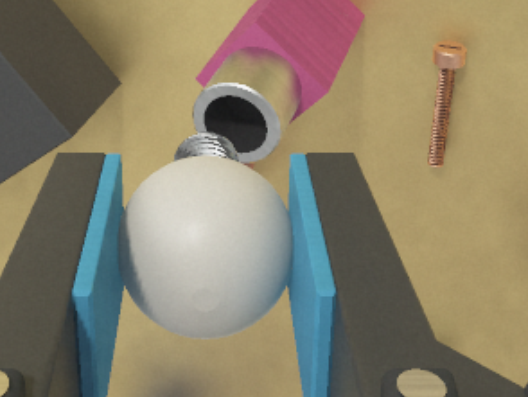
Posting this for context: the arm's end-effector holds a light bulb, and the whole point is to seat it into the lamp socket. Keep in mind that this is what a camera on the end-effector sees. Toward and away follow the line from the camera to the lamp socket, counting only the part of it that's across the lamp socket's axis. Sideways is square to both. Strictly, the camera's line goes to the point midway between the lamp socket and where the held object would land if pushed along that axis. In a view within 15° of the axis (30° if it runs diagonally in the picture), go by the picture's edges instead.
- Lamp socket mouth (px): [235, 124]
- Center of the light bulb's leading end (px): [206, 160]
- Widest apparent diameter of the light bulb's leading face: 63 px
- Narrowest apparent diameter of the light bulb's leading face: 56 px
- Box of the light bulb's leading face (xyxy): [174, 131, 238, 188]
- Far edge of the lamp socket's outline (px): [221, 146]
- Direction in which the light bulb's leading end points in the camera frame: [0.00, -0.35, 0.94]
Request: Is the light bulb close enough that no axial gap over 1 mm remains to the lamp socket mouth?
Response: No
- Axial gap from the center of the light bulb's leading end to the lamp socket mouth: 16 mm
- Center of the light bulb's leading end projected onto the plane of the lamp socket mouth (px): [234, 115]
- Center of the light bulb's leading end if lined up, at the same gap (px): [206, 169]
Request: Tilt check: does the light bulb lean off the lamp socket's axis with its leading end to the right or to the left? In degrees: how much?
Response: Left, 14 degrees
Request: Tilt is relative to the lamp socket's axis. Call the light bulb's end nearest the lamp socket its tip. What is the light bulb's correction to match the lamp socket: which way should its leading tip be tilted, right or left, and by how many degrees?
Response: Right, 14 degrees
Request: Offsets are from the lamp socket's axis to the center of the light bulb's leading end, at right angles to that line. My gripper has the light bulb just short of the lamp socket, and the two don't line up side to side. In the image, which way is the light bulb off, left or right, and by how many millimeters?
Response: Left, 1 mm
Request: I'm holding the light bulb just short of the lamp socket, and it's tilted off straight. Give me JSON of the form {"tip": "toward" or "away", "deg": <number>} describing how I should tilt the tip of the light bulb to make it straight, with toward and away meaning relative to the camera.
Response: {"tip": "toward", "deg": 17}
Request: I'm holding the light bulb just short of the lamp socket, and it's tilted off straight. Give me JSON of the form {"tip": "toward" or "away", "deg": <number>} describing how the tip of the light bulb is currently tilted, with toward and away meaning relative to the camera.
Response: {"tip": "away", "deg": 17}
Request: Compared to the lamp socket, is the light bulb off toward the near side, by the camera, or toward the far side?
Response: Toward the near side, 2 mm.
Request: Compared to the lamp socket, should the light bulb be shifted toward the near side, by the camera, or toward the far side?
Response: Toward the far side, 2 mm.
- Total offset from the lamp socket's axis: 2 mm
